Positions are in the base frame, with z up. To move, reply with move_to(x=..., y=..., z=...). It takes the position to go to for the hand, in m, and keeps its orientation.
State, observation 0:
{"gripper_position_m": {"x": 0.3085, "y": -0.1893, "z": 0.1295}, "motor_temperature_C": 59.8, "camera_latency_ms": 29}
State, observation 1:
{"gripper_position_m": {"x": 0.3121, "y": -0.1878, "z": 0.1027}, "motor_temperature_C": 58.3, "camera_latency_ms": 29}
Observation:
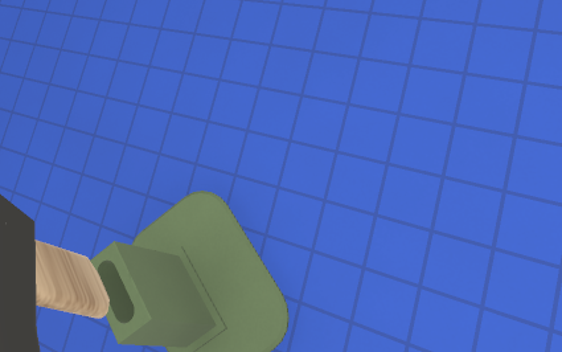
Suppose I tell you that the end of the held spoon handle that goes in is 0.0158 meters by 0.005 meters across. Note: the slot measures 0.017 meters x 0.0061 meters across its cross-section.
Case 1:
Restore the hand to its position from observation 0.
move_to(x=0.3085, y=-0.1893, z=0.1295)
